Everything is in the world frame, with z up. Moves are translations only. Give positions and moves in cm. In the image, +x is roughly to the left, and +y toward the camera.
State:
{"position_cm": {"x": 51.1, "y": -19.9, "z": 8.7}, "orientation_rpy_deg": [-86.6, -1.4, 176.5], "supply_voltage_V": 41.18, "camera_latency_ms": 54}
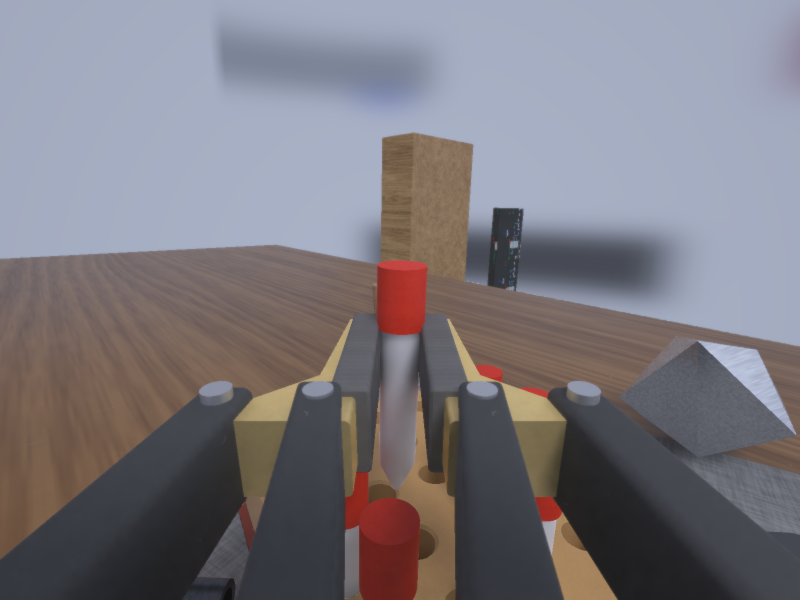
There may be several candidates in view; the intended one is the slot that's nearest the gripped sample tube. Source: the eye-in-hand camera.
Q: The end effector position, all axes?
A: {"x": 51.1, "y": -19.9, "z": 8.7}
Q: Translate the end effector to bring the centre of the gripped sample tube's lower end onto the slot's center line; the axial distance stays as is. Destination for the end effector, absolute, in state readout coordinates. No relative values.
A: {"x": 50.5, "y": -19.9, "z": 8.7}
